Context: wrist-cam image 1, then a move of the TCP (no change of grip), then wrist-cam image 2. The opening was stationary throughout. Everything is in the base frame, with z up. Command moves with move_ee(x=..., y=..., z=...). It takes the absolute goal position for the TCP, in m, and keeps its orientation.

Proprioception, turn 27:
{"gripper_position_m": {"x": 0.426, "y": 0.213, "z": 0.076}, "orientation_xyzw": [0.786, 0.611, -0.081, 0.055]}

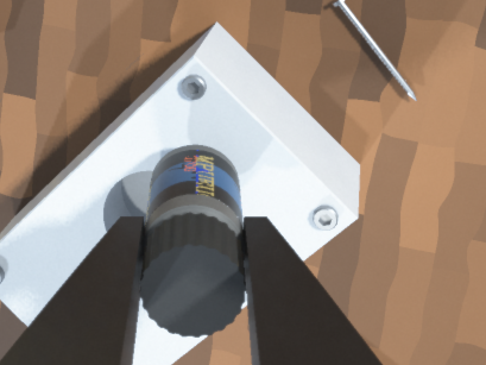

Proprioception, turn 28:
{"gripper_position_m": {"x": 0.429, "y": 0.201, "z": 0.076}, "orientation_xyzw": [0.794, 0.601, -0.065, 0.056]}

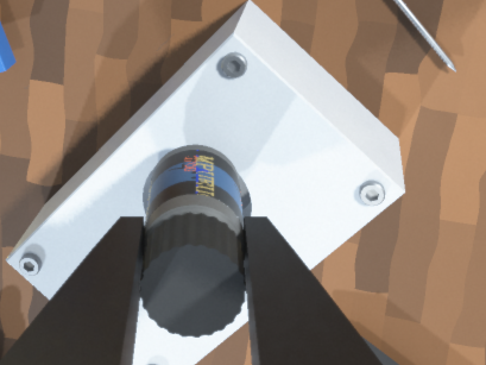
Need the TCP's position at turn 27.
{"x": 0.426, "y": 0.213, "z": 0.076}
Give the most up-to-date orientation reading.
[0.794, 0.601, -0.065, 0.056]
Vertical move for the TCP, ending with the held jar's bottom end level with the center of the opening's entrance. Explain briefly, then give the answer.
Now at {"x": 0.429, "y": 0.201, "z": 0.076}
Move by {"x": 0.000, "y": 0.000, "z": -0.004}
x: 0.429 + 0.000 = 0.429
y: 0.201 + 0.000 = 0.201
z: 0.076 - 0.004 = 0.072
Answer: move_ee(x=0.429, y=0.201, z=0.072)
